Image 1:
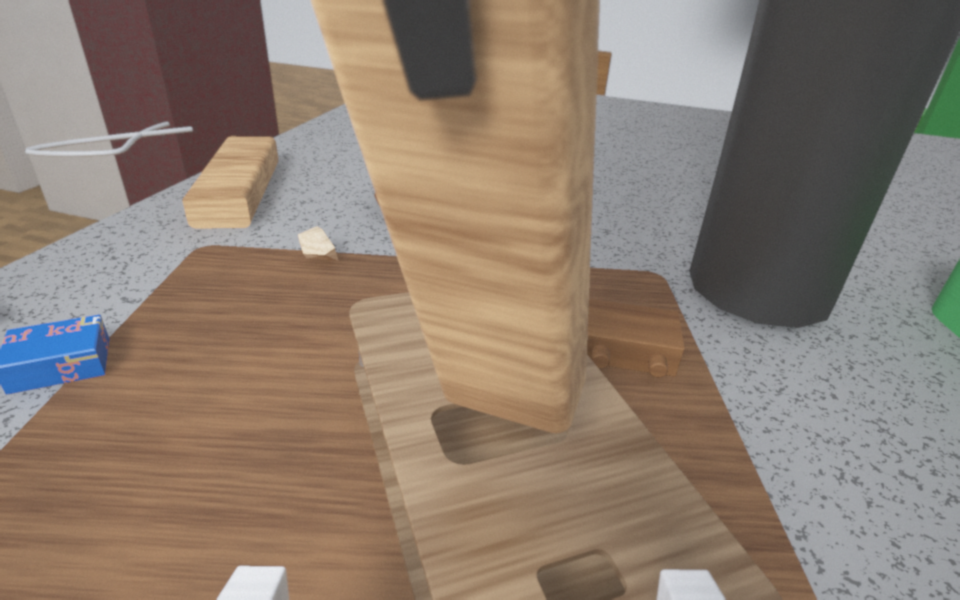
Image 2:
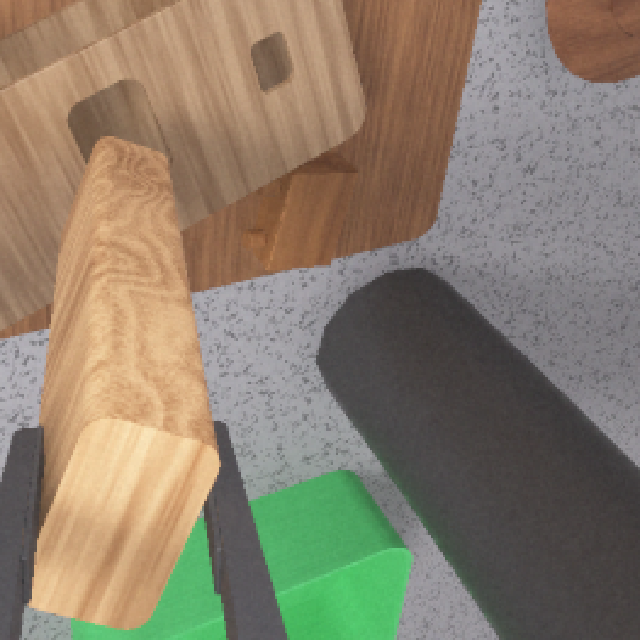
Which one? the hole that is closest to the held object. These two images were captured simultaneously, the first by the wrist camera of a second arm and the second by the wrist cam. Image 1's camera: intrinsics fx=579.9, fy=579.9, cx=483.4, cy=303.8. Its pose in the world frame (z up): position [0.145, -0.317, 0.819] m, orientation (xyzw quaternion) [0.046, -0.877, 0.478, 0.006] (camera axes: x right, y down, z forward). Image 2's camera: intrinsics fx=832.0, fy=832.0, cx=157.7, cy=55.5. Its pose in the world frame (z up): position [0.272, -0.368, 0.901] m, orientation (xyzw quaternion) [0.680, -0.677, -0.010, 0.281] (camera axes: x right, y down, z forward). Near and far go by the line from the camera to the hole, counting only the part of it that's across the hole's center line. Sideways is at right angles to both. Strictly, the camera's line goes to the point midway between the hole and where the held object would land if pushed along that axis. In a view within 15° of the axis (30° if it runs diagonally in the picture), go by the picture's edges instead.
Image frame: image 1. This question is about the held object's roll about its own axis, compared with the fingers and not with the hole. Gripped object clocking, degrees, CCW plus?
-21°
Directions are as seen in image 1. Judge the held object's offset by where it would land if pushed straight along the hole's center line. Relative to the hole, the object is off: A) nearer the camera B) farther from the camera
A
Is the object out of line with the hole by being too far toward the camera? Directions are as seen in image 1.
Yes
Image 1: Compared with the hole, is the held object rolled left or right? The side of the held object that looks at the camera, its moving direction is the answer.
left
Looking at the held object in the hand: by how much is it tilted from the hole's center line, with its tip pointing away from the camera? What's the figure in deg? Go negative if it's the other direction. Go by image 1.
19
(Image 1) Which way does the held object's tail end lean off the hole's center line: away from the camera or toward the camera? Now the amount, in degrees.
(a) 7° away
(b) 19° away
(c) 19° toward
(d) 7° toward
c
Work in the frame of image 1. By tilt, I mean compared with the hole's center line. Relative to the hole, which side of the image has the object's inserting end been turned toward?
Right
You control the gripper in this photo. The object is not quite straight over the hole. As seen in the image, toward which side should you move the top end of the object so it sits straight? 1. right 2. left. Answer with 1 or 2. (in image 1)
1
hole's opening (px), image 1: (499, 423)
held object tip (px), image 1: (514, 383)
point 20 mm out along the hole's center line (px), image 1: (503, 375)
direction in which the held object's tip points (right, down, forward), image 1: [0.12, 0.62, 0.77]
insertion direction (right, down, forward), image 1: [-0.05, 0.84, 0.54]
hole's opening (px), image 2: (121, 141)
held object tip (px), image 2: (114, 201)
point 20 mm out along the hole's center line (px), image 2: (144, 174)
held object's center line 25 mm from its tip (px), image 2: (114, 243)
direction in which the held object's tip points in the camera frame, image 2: [-0.06, -0.26, 0.96]
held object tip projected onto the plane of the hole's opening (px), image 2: (86, 154)
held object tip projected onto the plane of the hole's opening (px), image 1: (506, 451)
